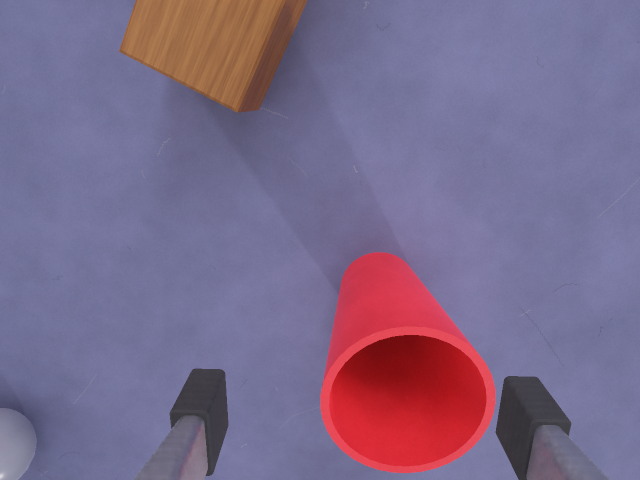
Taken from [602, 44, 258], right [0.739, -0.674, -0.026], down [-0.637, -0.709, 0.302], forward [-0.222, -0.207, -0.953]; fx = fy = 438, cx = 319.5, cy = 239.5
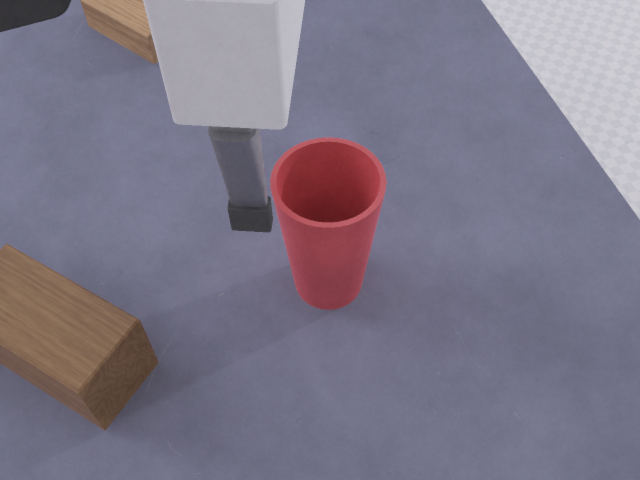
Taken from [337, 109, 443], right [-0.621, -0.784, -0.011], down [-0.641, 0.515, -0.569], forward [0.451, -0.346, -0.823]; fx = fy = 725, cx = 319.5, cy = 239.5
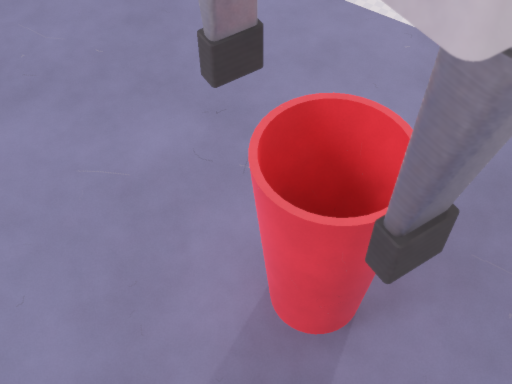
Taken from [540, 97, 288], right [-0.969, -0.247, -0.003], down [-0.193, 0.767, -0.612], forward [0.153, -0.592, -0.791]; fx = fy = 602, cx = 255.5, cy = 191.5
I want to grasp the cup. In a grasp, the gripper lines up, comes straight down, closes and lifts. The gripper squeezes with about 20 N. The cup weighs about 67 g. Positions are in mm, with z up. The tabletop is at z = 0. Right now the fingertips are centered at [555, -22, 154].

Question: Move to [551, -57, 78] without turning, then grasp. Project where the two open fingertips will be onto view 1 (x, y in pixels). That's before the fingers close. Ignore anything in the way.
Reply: [311, 345] and [476, 349]

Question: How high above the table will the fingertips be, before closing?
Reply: 78 mm

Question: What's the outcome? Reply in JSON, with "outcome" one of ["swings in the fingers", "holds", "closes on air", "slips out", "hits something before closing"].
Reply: {"outcome": "holds"}
